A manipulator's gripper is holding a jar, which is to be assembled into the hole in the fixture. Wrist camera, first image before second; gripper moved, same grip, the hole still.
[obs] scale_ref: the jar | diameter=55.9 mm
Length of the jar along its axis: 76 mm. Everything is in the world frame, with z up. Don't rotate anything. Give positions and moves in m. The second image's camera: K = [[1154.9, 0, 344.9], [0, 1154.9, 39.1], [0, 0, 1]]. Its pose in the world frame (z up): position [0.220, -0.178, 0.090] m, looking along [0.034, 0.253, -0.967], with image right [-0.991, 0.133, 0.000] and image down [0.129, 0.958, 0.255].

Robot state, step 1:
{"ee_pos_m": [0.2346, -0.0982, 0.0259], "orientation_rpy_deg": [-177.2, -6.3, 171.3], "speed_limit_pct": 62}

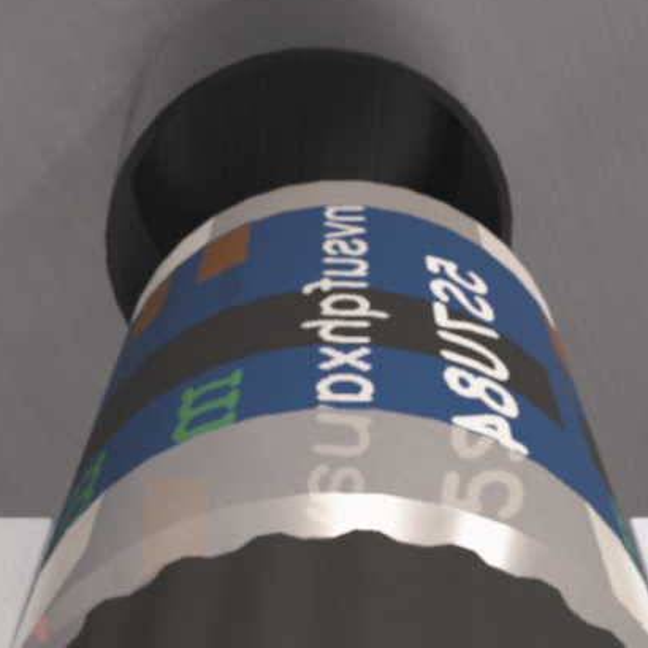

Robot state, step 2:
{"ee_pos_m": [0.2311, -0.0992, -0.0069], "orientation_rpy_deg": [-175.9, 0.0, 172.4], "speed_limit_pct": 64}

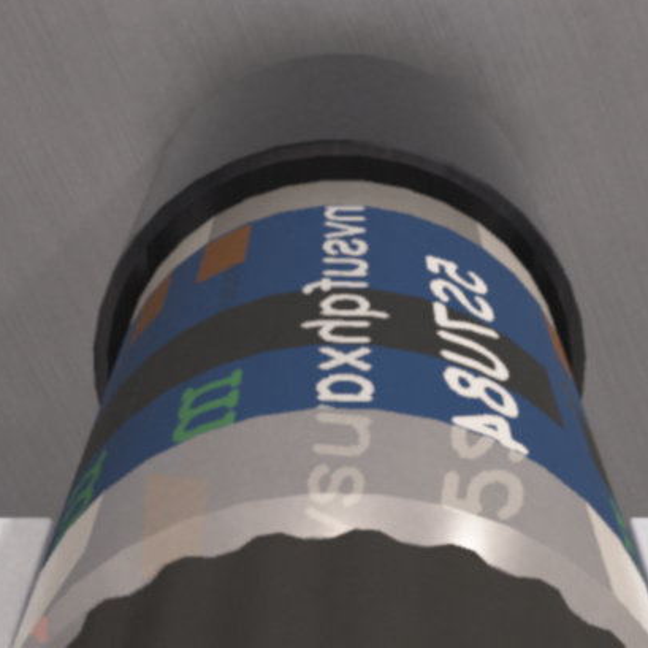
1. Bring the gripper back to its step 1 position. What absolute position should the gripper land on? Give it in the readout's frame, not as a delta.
[0.2346, -0.0982, 0.0259]
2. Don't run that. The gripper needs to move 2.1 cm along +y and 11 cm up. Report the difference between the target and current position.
[0.0000, 0.0210, 0.1100]
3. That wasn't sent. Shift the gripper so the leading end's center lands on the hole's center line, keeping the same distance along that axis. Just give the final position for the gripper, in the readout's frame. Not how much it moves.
[0.2314, -0.0993, -0.0069]
